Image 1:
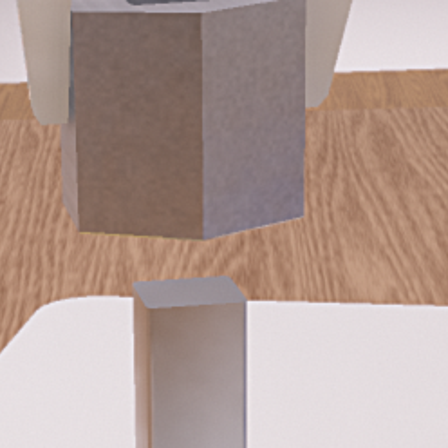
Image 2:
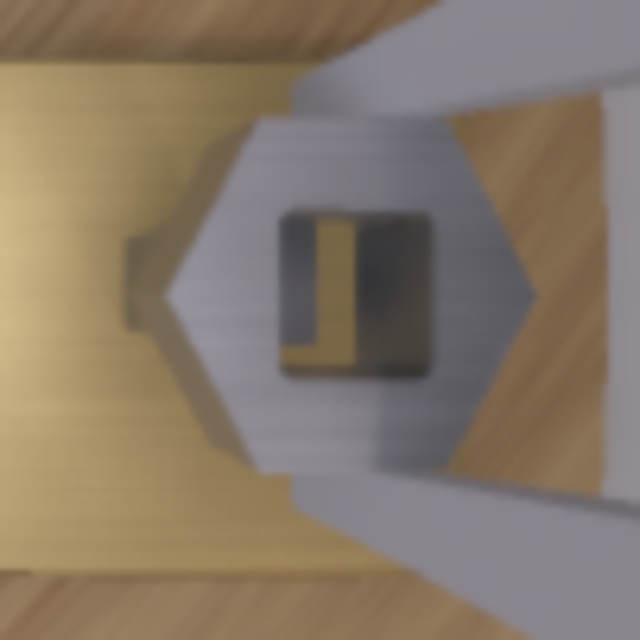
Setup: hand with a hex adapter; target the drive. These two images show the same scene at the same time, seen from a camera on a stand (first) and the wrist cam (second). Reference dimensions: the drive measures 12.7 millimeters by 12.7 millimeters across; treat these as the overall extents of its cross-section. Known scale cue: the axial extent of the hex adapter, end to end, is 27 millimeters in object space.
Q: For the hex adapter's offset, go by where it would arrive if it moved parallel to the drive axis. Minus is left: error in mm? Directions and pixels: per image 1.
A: -1.0 mm
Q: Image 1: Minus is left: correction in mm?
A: 1.0 mm
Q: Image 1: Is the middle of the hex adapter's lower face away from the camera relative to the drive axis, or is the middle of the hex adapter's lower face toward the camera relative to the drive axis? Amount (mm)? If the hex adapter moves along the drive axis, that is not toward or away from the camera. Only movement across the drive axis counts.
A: 1.4 mm toward
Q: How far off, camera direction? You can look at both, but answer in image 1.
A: 1.4 mm too close to the camera.
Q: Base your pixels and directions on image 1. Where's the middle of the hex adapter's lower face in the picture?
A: [180, 211]
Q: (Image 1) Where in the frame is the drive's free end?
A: [188, 291]
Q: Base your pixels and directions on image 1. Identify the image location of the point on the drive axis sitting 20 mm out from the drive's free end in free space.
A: [187, 134]
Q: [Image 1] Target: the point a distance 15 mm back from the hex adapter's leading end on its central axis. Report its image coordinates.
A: [178, 90]
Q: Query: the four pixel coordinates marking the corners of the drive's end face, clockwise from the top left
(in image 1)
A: [131, 282], [228, 275], [248, 301], [146, 308]
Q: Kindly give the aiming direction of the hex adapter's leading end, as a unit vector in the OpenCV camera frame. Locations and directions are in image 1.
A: [0.06, 0.94, 0.34]
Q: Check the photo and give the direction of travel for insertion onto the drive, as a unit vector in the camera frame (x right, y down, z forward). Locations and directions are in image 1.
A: [0.06, 0.94, 0.34]
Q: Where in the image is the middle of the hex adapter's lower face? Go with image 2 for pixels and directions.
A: [290, 293]
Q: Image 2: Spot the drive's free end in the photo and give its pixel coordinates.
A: [257, 281]
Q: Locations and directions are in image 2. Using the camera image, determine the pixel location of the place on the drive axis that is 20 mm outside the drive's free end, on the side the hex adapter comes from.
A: [298, 280]
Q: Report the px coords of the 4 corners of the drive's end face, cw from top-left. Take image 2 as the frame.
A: [196, 216], [317, 216], [317, 346], [196, 347]
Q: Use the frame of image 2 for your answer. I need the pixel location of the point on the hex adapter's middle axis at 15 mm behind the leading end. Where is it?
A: [325, 294]
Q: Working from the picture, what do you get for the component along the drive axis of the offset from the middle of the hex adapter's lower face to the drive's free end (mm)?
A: 10.7
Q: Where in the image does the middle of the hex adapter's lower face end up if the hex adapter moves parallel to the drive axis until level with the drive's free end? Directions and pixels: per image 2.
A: [268, 293]
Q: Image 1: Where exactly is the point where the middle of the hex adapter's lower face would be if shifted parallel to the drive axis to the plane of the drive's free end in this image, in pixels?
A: [181, 294]
